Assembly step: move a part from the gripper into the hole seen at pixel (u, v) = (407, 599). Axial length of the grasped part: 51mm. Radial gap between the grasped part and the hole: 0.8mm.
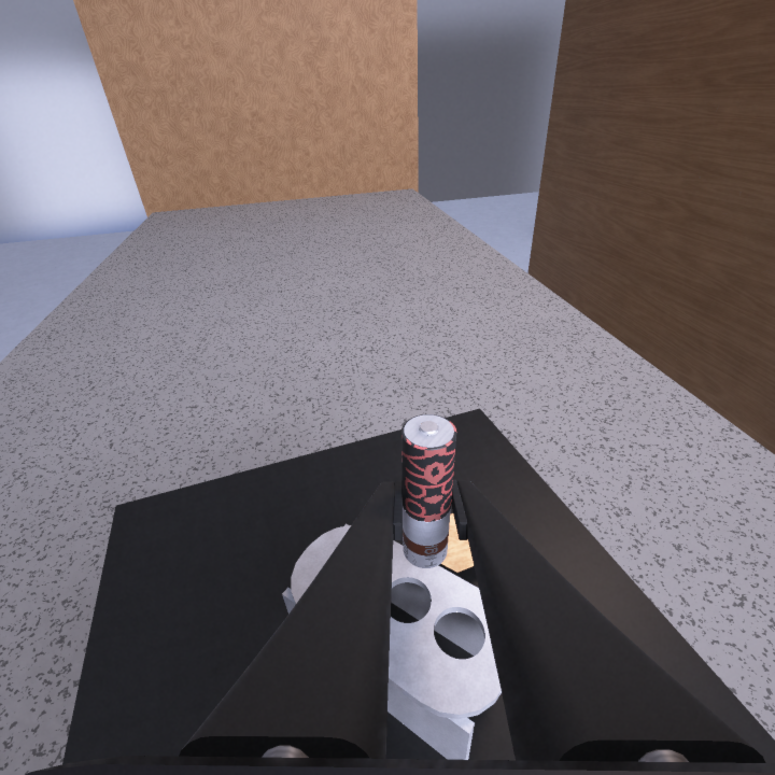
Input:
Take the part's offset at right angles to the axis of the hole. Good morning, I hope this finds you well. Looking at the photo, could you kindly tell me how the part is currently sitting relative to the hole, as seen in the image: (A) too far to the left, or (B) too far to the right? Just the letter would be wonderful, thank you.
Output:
B
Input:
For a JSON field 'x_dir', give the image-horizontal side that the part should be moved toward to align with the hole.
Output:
left
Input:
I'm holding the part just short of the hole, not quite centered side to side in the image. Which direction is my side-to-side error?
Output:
Rightward.
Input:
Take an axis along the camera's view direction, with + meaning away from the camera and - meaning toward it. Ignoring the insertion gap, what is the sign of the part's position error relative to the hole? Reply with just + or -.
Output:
+
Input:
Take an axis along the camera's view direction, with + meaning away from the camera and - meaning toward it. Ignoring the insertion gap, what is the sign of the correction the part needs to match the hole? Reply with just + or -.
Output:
-
